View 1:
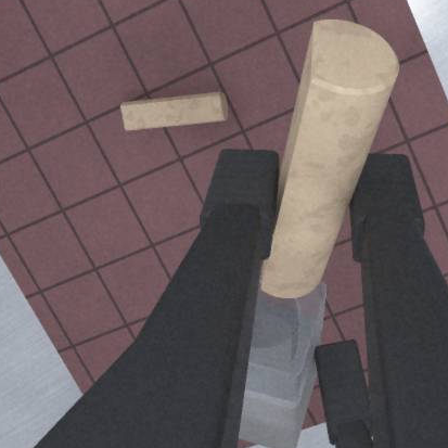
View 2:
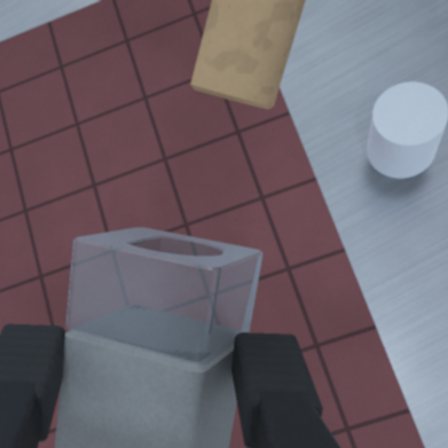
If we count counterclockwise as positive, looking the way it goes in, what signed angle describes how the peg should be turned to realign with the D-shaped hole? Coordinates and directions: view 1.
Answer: -14°
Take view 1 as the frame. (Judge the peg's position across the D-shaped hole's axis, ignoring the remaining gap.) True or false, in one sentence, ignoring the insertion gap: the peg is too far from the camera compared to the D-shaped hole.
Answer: False, it is not too far from the camera.
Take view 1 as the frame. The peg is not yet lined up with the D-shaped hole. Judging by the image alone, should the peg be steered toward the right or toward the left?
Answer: Toward the left
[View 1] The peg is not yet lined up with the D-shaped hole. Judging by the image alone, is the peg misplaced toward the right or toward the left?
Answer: Toward the right
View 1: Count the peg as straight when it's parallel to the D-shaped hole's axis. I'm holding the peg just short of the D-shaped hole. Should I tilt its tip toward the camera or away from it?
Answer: Toward the camera.
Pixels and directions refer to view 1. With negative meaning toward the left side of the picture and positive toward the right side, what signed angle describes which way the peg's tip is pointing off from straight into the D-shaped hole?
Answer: -7°
